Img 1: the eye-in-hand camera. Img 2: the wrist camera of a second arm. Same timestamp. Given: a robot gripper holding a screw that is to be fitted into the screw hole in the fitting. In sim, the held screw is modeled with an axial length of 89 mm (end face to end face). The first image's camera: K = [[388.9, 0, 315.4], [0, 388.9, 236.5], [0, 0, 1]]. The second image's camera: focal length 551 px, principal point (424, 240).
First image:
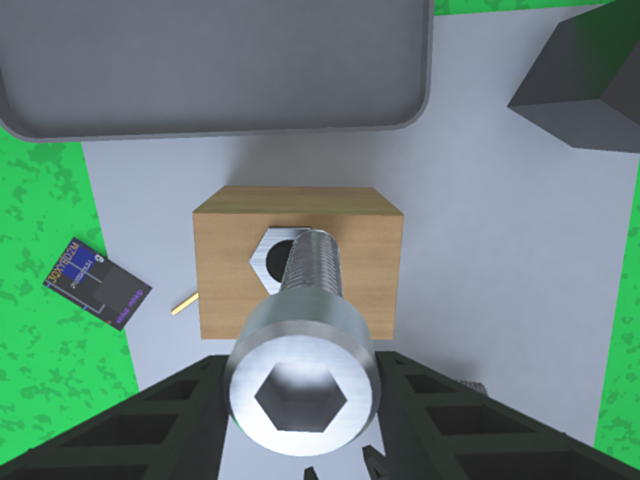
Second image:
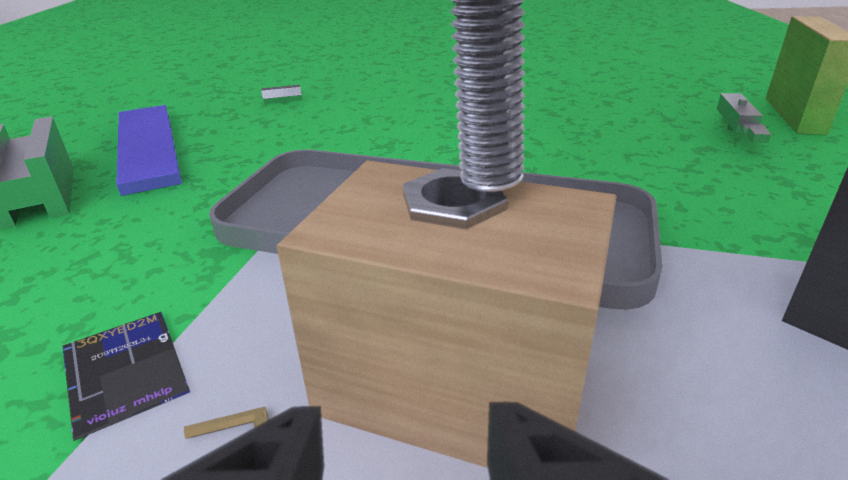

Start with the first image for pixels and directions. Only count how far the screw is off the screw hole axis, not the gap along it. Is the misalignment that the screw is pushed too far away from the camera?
No
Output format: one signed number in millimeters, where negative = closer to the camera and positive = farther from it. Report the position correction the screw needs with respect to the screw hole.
5.8
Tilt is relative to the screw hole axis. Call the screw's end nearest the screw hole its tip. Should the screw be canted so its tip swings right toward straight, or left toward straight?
Left
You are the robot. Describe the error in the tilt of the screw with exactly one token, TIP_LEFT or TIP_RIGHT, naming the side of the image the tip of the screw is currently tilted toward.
TIP_RIGHT
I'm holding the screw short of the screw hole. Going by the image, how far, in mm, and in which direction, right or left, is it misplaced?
10.7 mm, right
